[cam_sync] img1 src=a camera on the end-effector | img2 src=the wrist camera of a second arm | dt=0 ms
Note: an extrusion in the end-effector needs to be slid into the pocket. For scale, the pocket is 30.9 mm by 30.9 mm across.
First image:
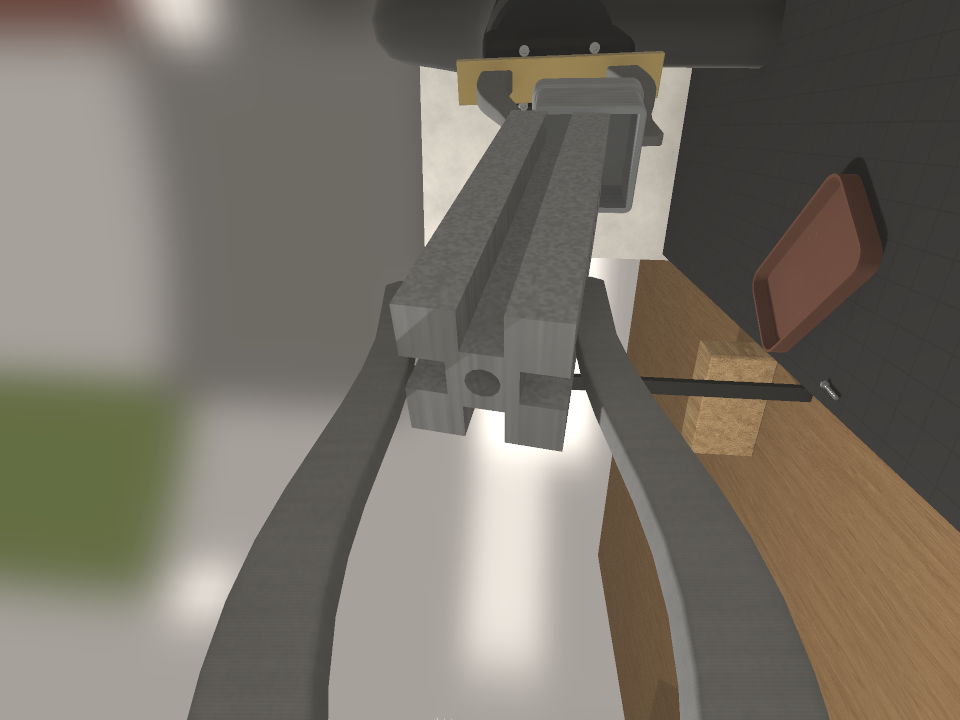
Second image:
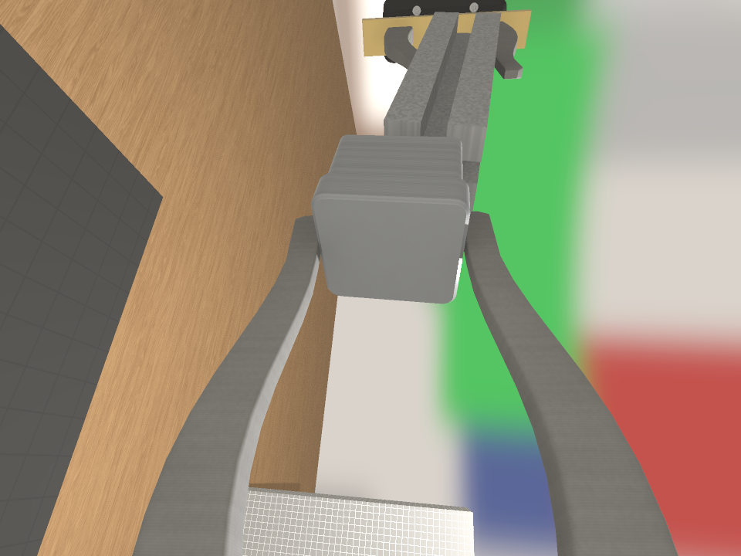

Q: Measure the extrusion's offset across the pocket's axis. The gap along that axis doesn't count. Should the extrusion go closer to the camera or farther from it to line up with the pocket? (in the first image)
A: Farther

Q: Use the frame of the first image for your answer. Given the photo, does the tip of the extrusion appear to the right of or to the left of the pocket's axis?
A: Left

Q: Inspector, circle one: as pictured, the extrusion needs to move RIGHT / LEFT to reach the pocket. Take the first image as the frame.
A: Right

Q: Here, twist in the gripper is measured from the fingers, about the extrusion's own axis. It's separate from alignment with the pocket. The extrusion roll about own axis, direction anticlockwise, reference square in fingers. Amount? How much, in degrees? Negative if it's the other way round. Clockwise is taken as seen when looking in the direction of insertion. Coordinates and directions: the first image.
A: 0

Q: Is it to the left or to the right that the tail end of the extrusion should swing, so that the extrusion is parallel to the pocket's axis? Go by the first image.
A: Right

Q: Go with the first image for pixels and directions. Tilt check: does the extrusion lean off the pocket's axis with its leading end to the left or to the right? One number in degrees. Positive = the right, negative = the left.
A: 6

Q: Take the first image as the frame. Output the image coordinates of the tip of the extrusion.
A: (557, 160)

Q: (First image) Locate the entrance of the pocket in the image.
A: (585, 163)

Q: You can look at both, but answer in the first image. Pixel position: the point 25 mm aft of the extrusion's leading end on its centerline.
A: (546, 192)

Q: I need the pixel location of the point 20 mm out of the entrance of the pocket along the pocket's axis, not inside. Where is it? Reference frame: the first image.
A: (586, 187)

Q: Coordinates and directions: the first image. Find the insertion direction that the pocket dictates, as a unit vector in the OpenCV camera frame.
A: [0.12, -0.65, 0.75]

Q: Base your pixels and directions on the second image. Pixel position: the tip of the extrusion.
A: (430, 168)

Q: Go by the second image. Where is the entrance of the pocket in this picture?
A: (399, 187)

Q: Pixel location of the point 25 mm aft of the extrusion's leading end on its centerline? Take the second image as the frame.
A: (441, 130)

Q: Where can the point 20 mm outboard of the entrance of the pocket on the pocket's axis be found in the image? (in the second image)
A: (404, 152)

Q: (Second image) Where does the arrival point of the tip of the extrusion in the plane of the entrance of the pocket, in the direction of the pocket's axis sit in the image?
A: (430, 180)

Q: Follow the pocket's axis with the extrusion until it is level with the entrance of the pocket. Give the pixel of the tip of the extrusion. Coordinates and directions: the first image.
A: (557, 154)
